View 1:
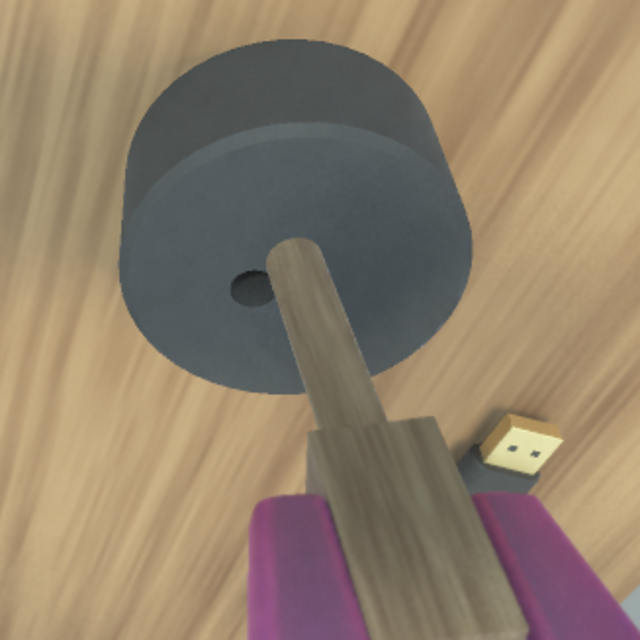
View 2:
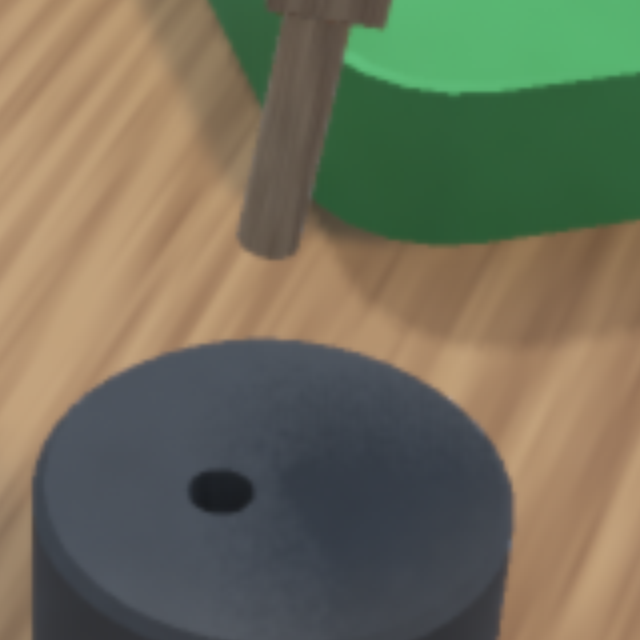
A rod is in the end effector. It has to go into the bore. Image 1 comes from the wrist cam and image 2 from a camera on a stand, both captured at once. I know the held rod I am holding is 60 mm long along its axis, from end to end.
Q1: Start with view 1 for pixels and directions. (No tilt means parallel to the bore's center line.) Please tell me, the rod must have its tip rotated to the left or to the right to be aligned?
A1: To the right.

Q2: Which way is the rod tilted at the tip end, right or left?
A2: Left

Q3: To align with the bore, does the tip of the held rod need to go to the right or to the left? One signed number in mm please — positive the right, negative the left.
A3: -6

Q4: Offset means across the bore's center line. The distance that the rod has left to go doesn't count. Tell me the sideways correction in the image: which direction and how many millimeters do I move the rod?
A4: Left, 6 mm

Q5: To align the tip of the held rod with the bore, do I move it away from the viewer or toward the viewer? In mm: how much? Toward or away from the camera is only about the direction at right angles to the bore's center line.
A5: 21 mm away

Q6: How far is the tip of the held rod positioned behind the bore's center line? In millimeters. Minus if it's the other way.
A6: -21
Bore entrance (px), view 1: (253,288)
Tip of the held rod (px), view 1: (293,260)
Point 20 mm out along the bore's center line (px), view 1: (261,374)
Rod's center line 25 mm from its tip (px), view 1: (341,394)
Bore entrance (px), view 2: (220,491)
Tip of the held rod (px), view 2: (268,239)
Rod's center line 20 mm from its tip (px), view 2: (299,100)
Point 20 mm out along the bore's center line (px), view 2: (226,359)
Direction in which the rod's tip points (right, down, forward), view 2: [-0.18, 0.70, 0.70]
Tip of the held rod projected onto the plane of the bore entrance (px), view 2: (260,373)
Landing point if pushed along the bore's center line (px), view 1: (281,176)
